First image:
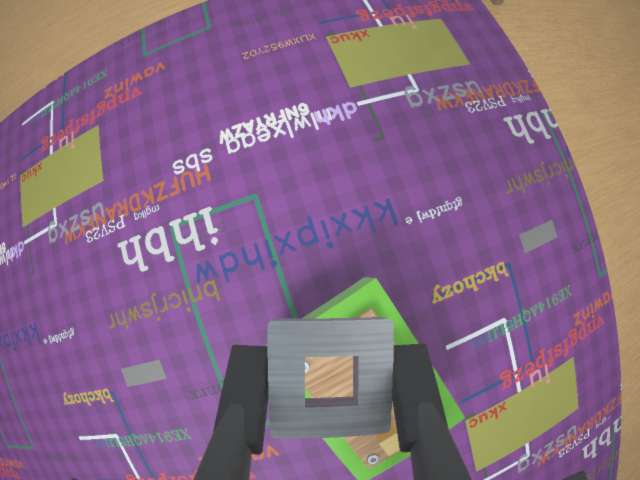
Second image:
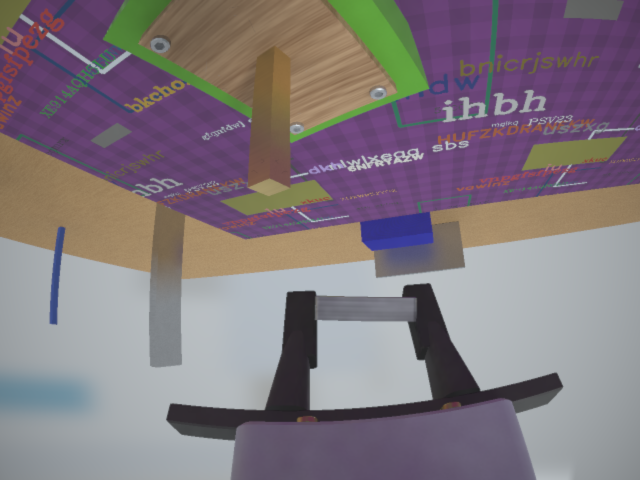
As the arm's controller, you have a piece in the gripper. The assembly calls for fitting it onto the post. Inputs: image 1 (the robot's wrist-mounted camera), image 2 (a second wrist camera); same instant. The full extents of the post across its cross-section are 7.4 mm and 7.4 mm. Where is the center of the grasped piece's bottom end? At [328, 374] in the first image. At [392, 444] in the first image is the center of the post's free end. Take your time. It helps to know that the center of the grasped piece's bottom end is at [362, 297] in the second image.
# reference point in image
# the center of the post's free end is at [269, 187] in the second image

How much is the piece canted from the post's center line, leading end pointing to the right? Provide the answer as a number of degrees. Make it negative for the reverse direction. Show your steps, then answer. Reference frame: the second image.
Leading end at [362, 297]
10 mm back along its center line: [361, 327]
If it were straight, that would be at [364, 327]
The difference has a component of 2.4 px to the left
At about 2.99 px/mm, that's 2.4 / 2.99 = 0.8 mm
Its tail end leans asin(0.8 / 10) = 5° that way, so its leading end points to the right
Answer: 5
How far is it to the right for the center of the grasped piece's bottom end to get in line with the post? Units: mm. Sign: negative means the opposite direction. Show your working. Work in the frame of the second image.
Leading end at [362, 297], post at [269, 187]
Gap along the axis ≈ 24.6 mm
Pushed straight on, it lands at [357, 227]
Its miss has a component of 84.0 px to the right
Scale that way ≈ 3.41 px/mm
Offset = 84.0 / 3.41 = 24.6 mm
Answer: -24.6
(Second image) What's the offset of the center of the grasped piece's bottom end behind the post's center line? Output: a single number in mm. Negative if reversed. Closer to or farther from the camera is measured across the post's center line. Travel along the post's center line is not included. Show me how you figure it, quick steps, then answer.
The second image: leading end at [362, 297], post at [269, 187]
The first image: leading end at [328, 374], post at [392, 444]
Let g be the gap along the axis, d the offset away from the second image's camera, and s the offset to the right in the second image
s ≈ 24.6 mm
In the second image it looks 35.6 mm out along the axis: 0.91 g + 0.4 d - 0.07 s = 35.6
In the first image it looks -23.2 mm out along the axis: 0.55 g - 0.77 d - 0.33 s = -23.2
Solving: g = 24.7 mm, d = 37.2 mm
Answer: 37.2
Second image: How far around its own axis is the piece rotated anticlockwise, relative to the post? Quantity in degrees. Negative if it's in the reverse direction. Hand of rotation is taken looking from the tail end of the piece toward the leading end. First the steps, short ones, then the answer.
Across its leading end, its midline runs from [317, 296] to [406, 298]
Matched to the post, that would run from [325, 297] to [404, 297]
So it's rolled about 33° clockwise
Answer: -33
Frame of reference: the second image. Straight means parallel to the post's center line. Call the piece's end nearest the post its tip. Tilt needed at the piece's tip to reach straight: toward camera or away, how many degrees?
Away, 3°
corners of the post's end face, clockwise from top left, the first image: [378, 443], [396, 433], [405, 445], [388, 456]
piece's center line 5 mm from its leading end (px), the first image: [330, 379]
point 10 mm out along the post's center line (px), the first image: [398, 458]
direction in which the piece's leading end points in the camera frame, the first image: [-0.08, 0.15, 0.98]
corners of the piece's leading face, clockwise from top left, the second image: [315, 295], [417, 297], [397, 299], [319, 297]
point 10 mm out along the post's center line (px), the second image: [268, 227]
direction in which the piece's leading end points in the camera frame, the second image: [0.04, -0.98, 0.20]
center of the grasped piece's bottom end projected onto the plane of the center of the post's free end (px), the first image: [326, 352]
